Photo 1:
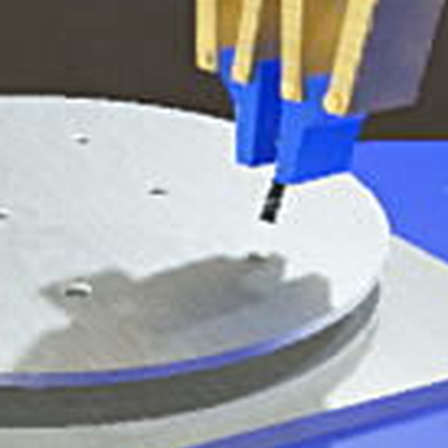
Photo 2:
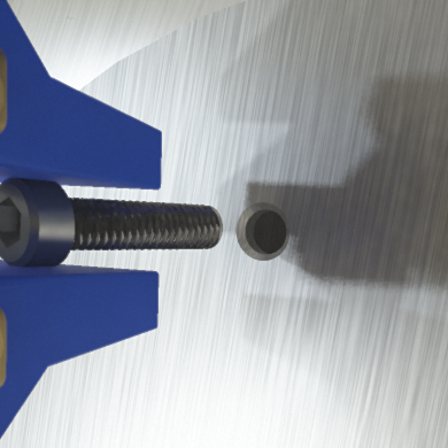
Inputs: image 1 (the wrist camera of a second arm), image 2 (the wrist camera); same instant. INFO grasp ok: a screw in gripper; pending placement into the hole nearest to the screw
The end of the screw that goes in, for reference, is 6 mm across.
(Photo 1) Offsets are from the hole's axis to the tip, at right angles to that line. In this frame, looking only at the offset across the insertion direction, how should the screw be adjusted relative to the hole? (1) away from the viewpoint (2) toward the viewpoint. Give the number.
2
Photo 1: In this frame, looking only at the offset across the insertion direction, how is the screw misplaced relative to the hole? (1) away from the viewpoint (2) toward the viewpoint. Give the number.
1
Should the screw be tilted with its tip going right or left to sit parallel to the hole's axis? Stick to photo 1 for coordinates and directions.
Right
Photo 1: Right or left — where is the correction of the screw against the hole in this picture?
Left
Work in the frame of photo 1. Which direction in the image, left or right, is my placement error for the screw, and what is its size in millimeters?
Right, 2.1 mm
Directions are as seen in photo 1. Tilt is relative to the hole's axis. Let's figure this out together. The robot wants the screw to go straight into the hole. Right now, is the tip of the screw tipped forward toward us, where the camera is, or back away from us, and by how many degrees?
Forward toward us, 15 degrees.
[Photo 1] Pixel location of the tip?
[266, 222]
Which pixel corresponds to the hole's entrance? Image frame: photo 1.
[255, 256]
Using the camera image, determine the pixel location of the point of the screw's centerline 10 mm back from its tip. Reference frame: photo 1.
[277, 188]
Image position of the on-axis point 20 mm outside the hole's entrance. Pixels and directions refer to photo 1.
[262, 189]
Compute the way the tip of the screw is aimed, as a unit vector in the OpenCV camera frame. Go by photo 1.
[-0.27, 0.94, 0.19]
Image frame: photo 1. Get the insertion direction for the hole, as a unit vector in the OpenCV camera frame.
[-0.02, 0.91, 0.41]
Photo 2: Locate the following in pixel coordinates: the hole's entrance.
[262, 231]
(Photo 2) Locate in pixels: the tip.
[208, 227]
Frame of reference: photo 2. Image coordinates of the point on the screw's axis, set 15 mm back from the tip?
[103, 224]
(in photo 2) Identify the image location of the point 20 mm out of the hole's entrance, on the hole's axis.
[183, 225]
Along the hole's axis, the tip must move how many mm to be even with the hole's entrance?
9.7 mm
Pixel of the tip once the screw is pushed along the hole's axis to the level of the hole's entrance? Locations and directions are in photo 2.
[244, 229]
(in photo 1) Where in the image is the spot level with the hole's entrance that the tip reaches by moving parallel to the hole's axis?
[263, 254]
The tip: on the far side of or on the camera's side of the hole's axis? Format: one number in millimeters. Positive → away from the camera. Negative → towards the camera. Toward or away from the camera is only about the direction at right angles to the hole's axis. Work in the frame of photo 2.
2.9
